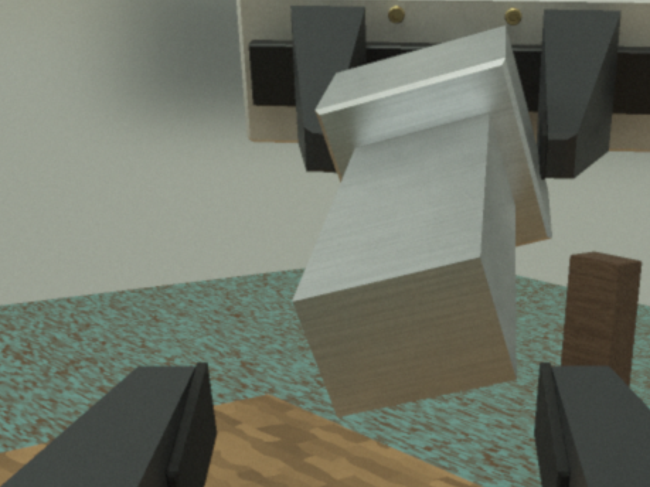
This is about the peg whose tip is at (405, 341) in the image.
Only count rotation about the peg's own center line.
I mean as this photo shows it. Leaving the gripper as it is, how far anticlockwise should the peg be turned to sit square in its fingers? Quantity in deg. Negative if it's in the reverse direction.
-17
